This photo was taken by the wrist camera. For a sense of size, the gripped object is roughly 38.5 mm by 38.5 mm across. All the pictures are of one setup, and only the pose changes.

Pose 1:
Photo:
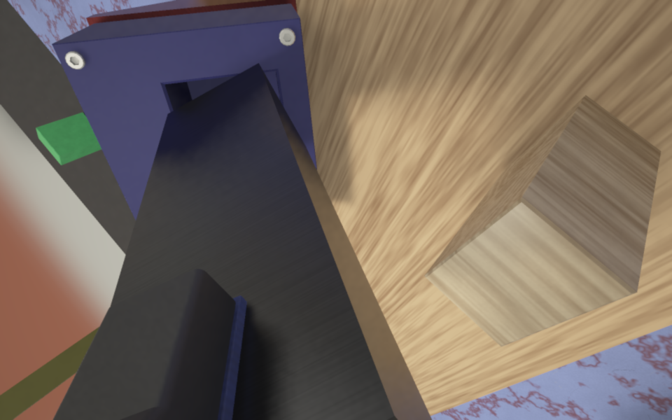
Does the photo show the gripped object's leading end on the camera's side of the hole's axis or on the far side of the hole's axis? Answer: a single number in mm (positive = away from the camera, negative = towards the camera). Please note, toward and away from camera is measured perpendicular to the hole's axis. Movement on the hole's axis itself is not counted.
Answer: -1.1
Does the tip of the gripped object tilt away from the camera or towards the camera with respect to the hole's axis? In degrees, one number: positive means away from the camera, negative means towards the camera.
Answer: 2
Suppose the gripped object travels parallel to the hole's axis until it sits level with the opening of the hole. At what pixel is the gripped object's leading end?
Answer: [241, 128]

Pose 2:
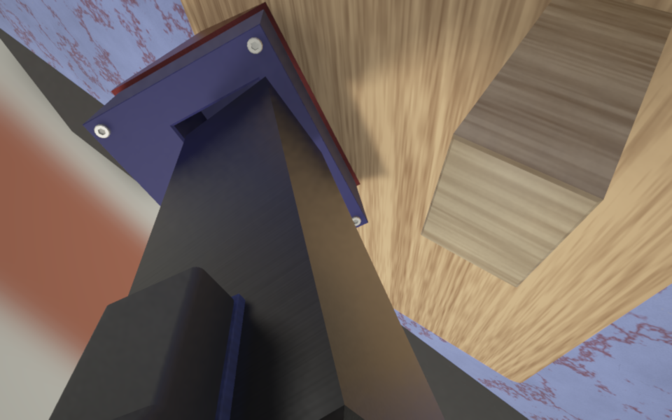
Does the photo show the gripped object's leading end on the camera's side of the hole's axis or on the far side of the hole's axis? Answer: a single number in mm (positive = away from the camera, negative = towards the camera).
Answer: -6.4
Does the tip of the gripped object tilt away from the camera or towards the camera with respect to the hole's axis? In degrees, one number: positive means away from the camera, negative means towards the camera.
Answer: 4
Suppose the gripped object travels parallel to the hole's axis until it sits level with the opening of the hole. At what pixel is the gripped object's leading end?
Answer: [258, 133]

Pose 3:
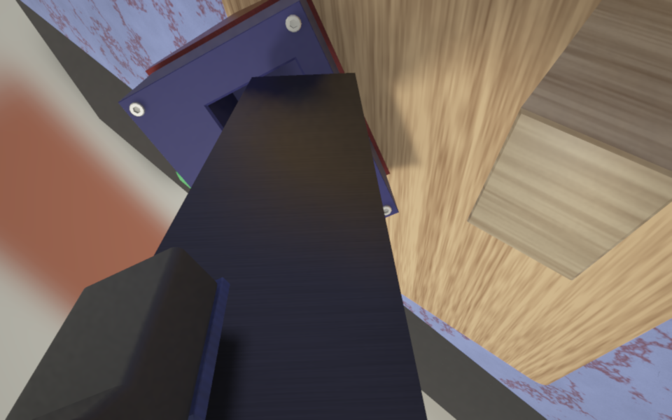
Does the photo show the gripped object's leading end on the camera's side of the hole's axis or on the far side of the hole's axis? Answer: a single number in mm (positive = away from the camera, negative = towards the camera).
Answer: -7.2
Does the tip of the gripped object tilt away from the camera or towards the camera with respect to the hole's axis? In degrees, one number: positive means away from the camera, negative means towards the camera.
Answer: -1
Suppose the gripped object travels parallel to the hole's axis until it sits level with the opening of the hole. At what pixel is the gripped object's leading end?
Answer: [307, 114]

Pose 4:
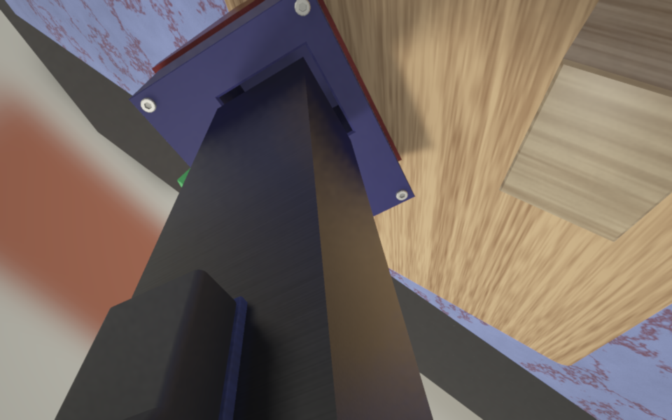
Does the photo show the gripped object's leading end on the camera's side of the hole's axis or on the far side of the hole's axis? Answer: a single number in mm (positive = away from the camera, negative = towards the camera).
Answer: 0.1
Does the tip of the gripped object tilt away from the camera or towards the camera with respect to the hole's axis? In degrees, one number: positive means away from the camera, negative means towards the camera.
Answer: 0
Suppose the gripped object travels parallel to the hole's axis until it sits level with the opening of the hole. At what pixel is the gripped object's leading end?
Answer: [287, 115]

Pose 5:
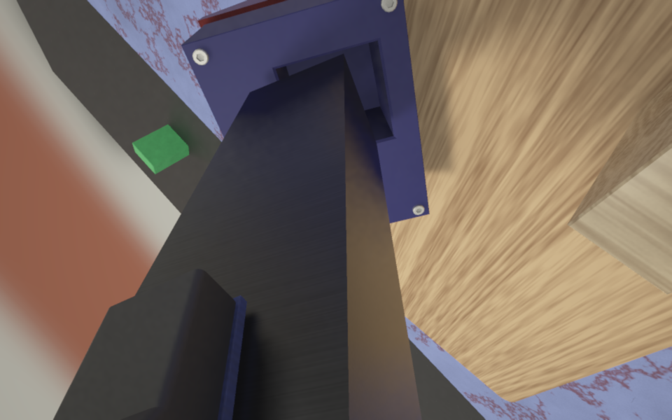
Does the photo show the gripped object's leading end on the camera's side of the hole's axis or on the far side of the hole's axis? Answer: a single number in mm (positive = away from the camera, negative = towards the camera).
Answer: 0.9
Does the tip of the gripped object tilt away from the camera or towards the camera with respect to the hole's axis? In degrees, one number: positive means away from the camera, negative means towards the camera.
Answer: 0
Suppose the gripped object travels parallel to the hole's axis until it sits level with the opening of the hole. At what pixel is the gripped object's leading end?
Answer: [315, 110]

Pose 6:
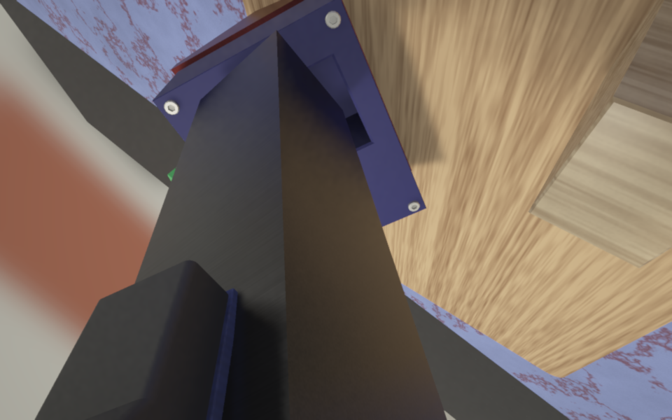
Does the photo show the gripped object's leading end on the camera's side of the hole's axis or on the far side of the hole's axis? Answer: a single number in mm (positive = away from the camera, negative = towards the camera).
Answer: -11.3
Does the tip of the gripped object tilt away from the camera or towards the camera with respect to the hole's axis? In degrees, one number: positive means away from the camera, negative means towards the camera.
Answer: -4
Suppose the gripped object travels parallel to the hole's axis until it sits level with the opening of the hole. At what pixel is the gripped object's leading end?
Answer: [274, 96]

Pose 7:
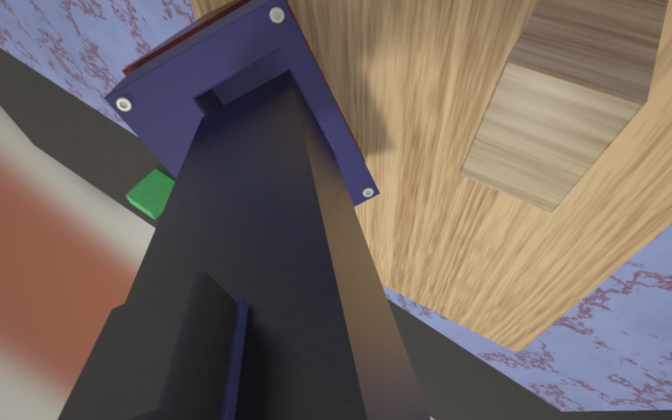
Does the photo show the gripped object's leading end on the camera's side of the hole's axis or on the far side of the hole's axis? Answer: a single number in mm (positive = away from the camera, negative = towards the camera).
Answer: 1.1
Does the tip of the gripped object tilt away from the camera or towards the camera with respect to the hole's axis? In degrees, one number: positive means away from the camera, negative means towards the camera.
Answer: 1
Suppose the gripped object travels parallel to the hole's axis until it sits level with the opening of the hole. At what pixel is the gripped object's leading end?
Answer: [268, 117]

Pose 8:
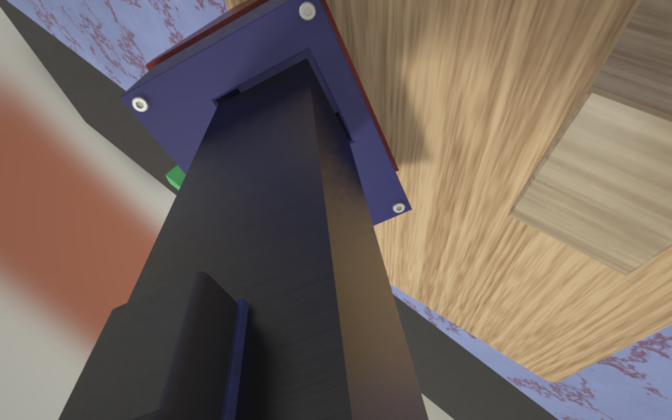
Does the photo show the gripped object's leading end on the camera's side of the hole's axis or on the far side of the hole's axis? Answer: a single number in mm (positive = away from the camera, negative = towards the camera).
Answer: 0.0
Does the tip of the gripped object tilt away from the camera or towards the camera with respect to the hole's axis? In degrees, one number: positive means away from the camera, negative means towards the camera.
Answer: 0
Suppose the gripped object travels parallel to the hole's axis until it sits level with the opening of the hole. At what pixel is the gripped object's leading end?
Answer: [287, 121]
